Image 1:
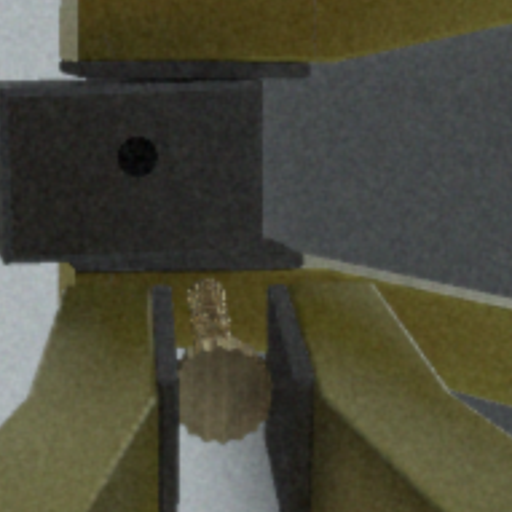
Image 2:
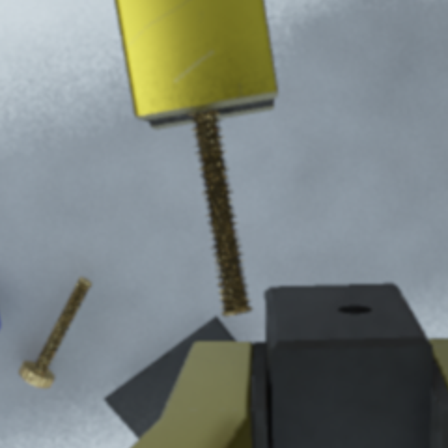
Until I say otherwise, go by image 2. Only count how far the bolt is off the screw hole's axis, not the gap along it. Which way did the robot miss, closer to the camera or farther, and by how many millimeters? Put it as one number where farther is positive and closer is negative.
-8 mm
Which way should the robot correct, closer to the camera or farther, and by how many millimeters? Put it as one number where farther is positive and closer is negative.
+8 mm
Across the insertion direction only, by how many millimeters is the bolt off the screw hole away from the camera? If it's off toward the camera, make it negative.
-8 mm
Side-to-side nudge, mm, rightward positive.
15 mm
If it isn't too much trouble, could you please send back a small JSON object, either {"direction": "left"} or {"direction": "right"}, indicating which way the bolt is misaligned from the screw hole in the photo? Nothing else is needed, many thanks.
{"direction": "left"}
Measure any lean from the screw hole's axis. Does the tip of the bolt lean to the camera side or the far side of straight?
It leans to the camera side, by 9°.
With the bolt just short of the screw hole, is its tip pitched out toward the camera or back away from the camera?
Out toward the camera
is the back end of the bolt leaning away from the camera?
yes
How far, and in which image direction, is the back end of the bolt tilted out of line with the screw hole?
8° to the left
